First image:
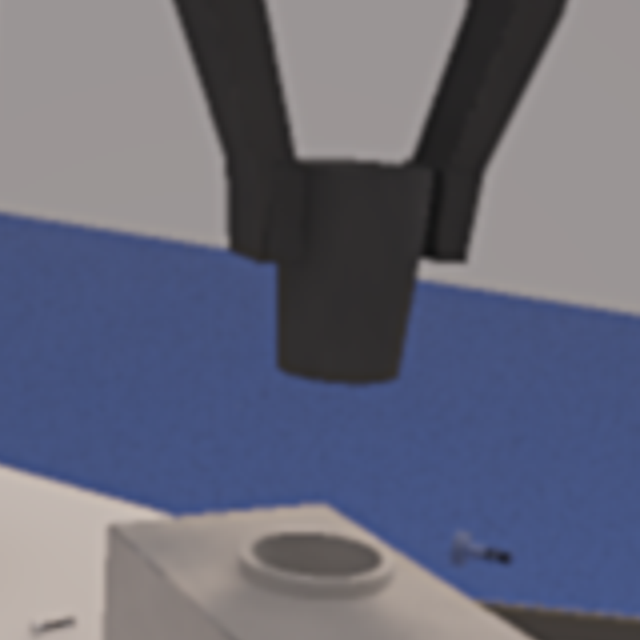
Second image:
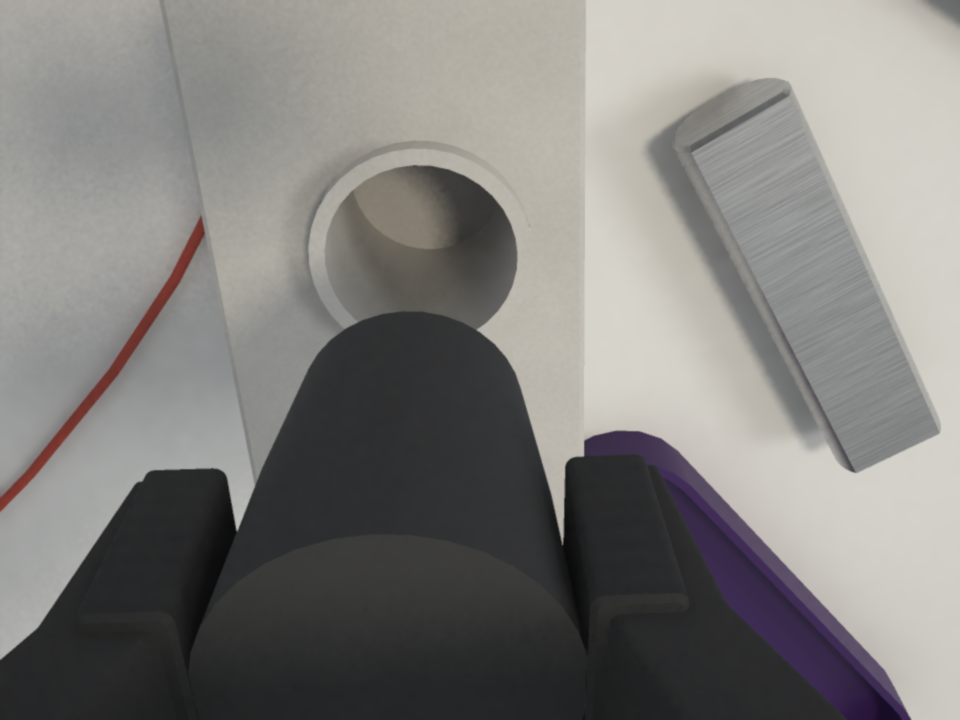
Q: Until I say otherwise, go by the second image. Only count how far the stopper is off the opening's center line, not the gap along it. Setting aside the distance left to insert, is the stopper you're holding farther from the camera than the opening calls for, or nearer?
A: Farther
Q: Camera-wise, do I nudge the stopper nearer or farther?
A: nearer
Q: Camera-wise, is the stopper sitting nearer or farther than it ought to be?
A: farther
